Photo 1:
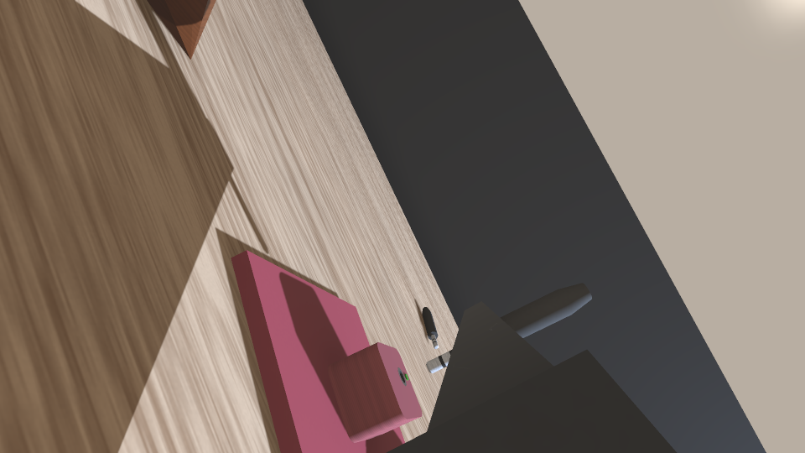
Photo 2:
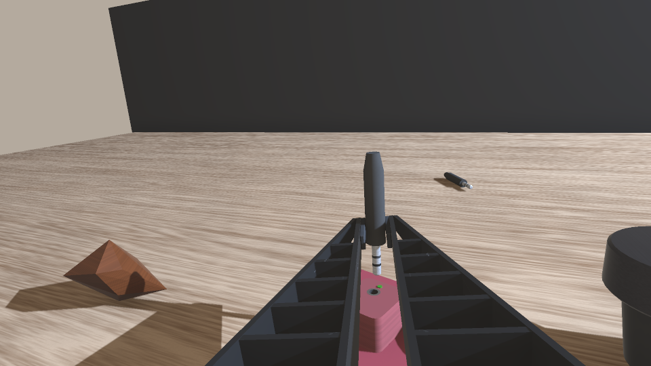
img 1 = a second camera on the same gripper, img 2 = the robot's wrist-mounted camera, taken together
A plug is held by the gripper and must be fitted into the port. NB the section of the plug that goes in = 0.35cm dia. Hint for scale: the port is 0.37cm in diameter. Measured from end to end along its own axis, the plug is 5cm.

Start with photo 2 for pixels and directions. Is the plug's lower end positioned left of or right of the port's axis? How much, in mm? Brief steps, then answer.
Tip at (377, 274), port at (373, 291)
Gap along the axis ≈ 7.6 mm
Pushed straight in, it lands at (377, 290)
Its miss has a component of 3.8 px right
Scale that way ≈ 2.43 px/mm
Offset = 3.8 / 2.43 = 1.6 mm
So: right, 1.6 mm

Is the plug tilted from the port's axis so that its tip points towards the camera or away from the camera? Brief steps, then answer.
Tip at (377, 274)
50 mm back along its center line: (372, 153)
If it were straight, that would be at (374, 154)
The difference has a component of 0.8 px away from the camera
At about 0.51 px/mm, that's 0.8 / 0.51 = 1.6 mm
Its back end leans asin(1.6 / 50) = 2° that way, so its tip points towards the camera
So: towards

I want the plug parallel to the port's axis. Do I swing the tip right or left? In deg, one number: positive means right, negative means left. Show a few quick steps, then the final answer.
Tip at (377, 274)
50 mm back along its center line: (372, 153)
If it were straight, that would be at (374, 154)
The difference has a component of 1.3 px left
At about 2.67 px/mm, that's 1.3 / 2.67 = 0.5 mm
Its back end leans asin(0.5 / 50) = 1° that way, so its tip points right
So: -1

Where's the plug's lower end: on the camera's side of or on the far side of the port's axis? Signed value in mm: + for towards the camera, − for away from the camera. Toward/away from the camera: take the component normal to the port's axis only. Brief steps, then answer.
Photo 2: tip at (377, 274), port at (373, 291)
Photo 1: tip at (427, 368), port at (402, 376)
Let g be the gap along the axis, d the offset away from photo 2's camera, and s the offset to the right in photo 2
s ≈ 1.5 mm
In photo 2 it looks 7.0 mm out along the axis: 0.85 g + 0.52 d = 7.0
In photo 1 it looks 0.9 mm across the axis (down is positive): -0.44 d + 0.9 s = 0.9
Solving: g = 7.6 mm, d = 1.0 mm
So: -1.0

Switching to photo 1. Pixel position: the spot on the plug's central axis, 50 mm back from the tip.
(585, 291)

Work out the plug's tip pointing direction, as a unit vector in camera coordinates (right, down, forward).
[-0.89, 0.45, 0.05]

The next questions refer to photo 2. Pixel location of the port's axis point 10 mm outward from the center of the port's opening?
(373, 270)

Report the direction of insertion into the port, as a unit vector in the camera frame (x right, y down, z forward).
[0.06, 0.96, 0.26]

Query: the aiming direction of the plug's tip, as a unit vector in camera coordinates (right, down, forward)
[0.06, 0.97, 0.23]

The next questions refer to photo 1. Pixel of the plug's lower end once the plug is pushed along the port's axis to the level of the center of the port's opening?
(404, 379)
